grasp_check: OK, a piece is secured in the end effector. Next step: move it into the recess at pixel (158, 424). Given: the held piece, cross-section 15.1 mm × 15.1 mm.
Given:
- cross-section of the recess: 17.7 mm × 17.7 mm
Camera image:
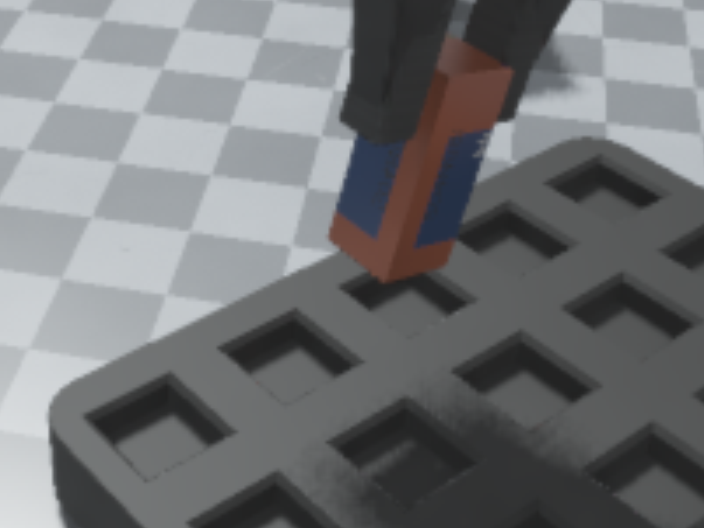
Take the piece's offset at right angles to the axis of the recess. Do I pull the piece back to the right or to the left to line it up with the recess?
left
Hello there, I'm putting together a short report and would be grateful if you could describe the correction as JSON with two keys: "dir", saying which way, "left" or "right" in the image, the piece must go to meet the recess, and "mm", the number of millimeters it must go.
{"dir": "left", "mm": 38.1}
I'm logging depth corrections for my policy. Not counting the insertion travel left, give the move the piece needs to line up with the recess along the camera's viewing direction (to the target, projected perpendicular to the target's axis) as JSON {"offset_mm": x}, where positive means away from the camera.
{"offset_mm": -18.1}
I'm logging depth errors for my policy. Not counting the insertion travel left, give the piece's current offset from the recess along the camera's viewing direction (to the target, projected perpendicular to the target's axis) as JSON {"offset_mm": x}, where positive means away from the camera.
{"offset_mm": 18.1}
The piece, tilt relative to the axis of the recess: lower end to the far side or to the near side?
Near side
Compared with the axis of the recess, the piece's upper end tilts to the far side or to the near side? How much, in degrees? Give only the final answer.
7.5° to the far side
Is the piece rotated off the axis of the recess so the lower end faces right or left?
Left
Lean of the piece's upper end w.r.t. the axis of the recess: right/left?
Right
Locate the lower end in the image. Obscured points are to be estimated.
(385, 255)
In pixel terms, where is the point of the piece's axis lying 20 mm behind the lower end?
(417, 153)
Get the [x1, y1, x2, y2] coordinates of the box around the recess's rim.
[90, 377, 227, 474]
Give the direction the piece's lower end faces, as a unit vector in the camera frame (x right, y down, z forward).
[-0.17, 0.81, 0.56]
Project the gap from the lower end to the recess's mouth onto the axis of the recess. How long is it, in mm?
28.3 mm
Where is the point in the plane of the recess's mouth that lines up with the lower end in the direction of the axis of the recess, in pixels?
(368, 373)
